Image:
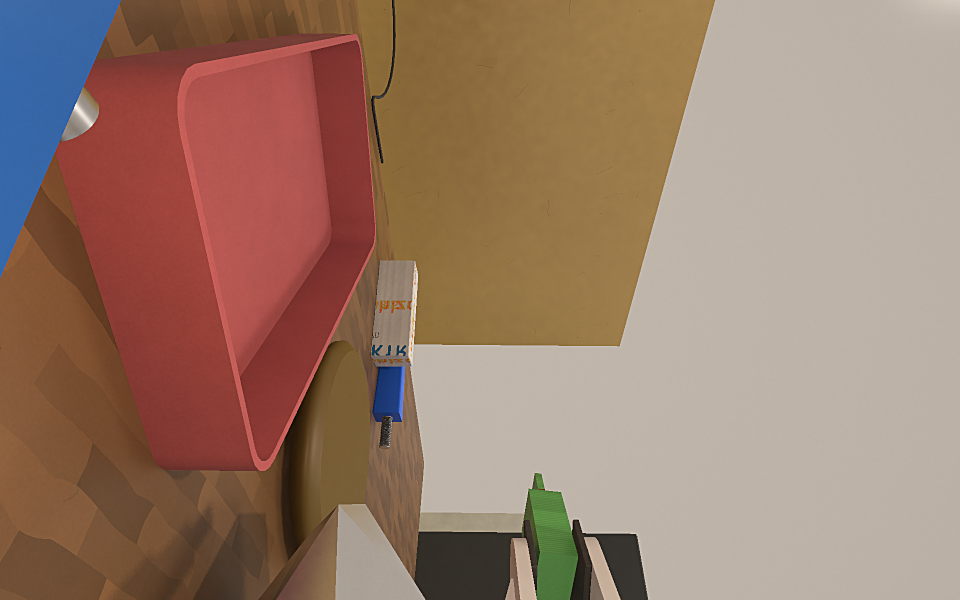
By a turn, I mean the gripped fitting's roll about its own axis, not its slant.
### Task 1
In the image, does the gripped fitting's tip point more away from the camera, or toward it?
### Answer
away
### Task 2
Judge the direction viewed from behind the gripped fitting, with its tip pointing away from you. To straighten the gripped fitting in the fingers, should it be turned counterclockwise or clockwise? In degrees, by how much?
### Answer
counterclockwise, 7°
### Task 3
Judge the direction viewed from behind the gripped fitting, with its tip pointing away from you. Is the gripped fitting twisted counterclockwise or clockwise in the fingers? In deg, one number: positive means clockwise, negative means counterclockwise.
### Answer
7
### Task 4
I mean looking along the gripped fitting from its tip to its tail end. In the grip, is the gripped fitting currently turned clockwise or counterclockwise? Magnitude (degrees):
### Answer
counterclockwise, 7°
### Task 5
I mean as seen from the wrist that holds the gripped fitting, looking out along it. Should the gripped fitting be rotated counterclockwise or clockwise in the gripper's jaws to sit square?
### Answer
counterclockwise
